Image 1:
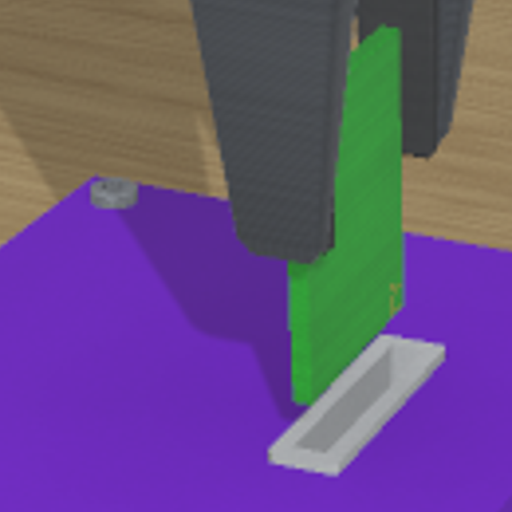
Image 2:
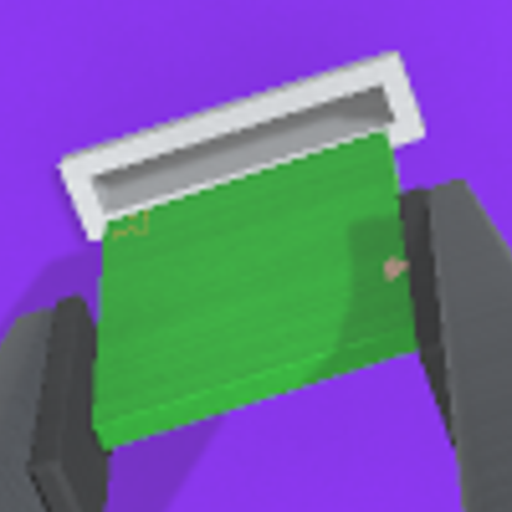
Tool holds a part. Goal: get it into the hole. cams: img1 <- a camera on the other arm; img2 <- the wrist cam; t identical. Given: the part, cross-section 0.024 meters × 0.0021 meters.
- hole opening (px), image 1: (360, 396)
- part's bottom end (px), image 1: (350, 353)
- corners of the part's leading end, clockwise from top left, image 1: (385, 303), (404, 306), (312, 406), (293, 403)
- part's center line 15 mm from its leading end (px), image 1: (346, 222)
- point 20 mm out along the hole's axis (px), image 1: (361, 222)
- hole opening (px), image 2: (241, 150)
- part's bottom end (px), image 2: (248, 185)
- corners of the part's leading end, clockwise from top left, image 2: (104, 220), (385, 128), (393, 150), (113, 242)
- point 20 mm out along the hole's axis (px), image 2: (240, 260)
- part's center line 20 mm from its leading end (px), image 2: (256, 304)
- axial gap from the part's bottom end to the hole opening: 4.9 mm
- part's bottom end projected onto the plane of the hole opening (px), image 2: (248, 160)
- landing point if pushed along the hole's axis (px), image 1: (350, 396)

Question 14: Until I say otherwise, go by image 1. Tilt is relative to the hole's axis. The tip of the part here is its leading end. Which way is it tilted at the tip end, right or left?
right

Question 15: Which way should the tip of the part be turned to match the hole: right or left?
Left

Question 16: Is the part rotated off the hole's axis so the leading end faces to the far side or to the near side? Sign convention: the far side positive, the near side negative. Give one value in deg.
1

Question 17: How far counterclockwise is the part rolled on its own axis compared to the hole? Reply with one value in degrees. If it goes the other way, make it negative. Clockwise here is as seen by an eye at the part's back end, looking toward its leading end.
0

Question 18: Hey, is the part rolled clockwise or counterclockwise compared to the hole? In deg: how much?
0°
